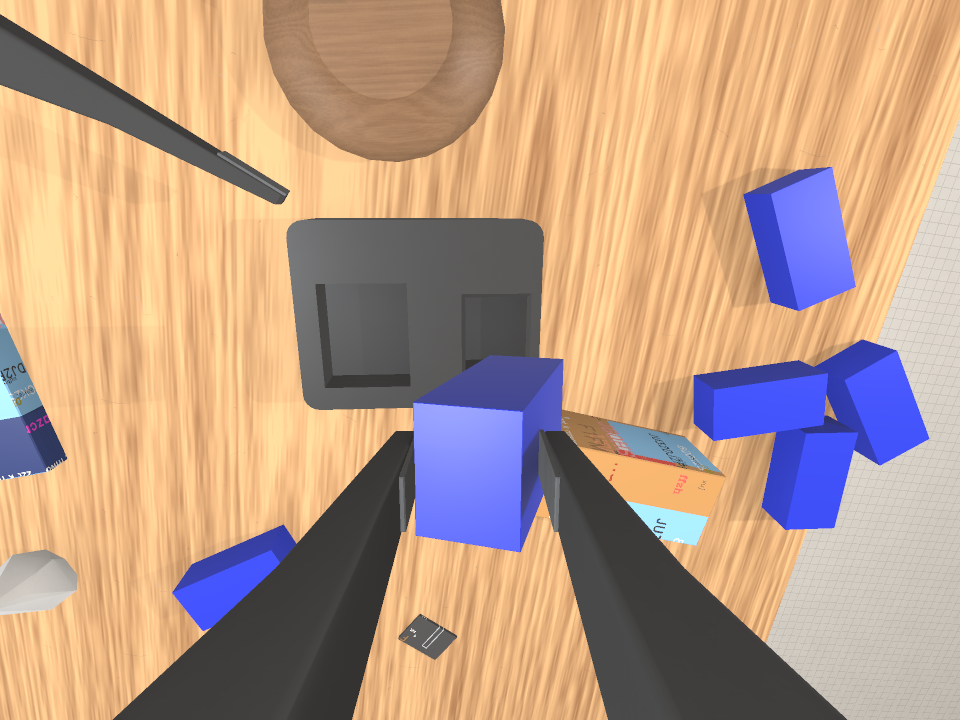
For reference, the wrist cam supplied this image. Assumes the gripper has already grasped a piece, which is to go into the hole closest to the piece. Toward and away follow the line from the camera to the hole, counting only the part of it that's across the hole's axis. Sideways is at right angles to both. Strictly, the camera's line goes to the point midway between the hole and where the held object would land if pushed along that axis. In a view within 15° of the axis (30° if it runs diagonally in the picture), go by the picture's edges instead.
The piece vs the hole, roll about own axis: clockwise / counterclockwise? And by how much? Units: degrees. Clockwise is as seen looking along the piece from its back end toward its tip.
counterclockwise, 1°
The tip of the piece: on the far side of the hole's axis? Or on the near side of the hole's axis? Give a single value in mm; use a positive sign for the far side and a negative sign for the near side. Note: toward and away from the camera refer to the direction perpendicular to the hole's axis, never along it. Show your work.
Tip at (525, 403), hole at (496, 335)
Gap along the axis ≈ 93.7 mm
Pushed straight in, it lands at (497, 334)
Its miss has a component of 0.4 px to the near side
Scale that way ≈ 1.88 px/mm
Offset = 0.4 / 1.88 = 0.2 mm
Final answer: -0.2
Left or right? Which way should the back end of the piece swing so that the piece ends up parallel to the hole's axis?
right
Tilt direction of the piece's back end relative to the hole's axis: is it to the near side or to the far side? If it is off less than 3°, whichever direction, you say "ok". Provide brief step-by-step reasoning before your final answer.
Tip at (525, 403)
50 mm back along its center line: (485, 453)
If it were straight, that would be at (556, 480)
The difference has a component of 43.5 px to the near side
At about 3.62 px/mm, that's 43.5 / 3.62 = 12.0 mm
Its back end leans asin(12.0 / 50) = 14° that way, so its tip points to the far side
Final answer: near side
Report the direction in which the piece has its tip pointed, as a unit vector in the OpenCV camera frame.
[0.28, -0.17, 0.94]
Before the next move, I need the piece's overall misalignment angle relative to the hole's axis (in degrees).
22°
